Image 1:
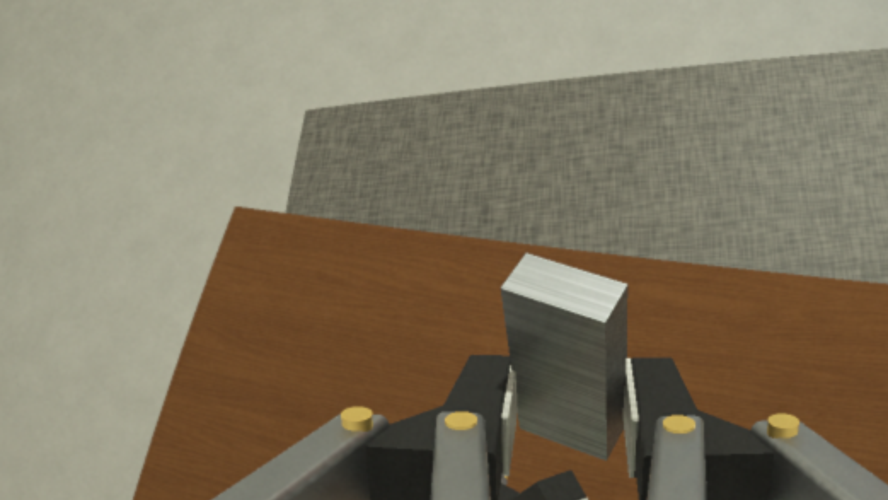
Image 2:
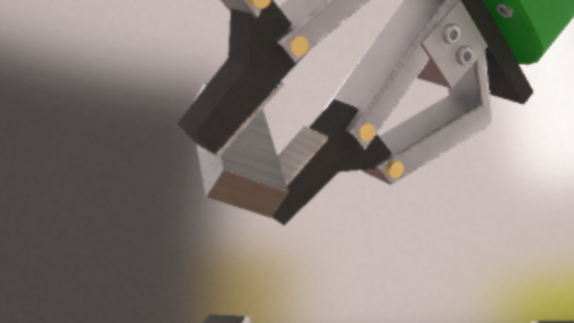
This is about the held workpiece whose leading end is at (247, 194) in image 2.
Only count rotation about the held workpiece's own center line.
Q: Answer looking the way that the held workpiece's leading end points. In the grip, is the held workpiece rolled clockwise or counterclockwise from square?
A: Clockwise
